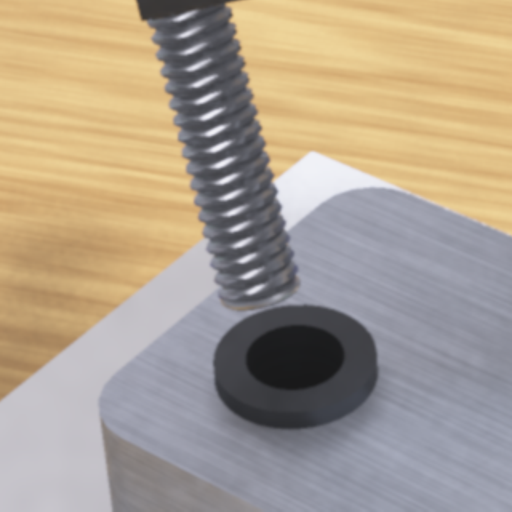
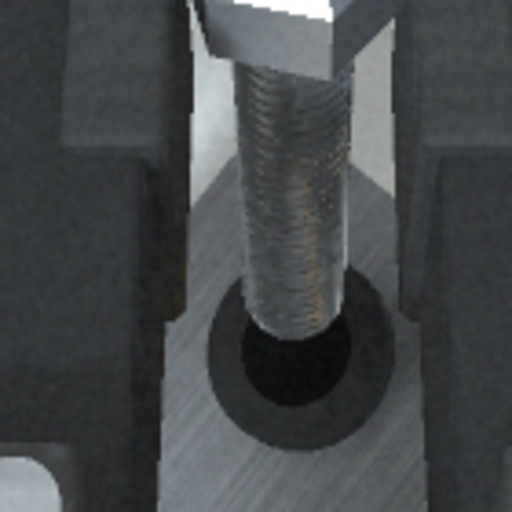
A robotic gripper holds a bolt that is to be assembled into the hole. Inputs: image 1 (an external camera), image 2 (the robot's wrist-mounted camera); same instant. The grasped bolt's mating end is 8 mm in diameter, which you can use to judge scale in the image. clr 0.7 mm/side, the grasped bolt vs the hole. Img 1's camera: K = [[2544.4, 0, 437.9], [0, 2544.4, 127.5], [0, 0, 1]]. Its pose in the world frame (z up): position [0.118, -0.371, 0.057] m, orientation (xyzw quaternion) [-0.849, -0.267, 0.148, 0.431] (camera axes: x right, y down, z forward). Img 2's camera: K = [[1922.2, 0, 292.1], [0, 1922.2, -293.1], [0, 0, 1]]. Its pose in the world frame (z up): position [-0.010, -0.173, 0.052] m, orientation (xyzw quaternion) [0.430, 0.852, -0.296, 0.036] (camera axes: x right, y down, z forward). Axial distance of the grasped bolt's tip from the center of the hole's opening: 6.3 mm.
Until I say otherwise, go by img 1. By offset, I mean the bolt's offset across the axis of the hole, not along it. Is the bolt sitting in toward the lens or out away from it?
out
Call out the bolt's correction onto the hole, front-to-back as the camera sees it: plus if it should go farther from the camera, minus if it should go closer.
-1.9 mm
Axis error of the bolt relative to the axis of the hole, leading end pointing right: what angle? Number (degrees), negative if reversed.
+9
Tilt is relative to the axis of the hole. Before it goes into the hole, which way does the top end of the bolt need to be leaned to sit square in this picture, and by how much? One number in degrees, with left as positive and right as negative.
-9°
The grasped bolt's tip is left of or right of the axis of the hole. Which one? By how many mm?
Left, 2.7 mm
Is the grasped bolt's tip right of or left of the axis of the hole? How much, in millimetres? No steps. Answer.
Left, 2.7 mm
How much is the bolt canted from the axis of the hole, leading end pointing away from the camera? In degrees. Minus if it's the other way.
-18
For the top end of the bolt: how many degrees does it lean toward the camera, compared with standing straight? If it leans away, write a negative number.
-18°
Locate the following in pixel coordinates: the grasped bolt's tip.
[261, 294]
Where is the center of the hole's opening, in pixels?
[295, 356]
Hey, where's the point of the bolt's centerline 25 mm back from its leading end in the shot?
[196, 43]
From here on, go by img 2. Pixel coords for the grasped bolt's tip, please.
[293, 293]
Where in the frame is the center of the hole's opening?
[295, 346]
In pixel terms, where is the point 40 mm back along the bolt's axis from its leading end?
[293, 39]
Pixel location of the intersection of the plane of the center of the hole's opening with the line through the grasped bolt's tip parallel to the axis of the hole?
[318, 310]
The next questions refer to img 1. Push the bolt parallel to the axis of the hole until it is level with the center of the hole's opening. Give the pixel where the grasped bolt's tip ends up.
[265, 346]
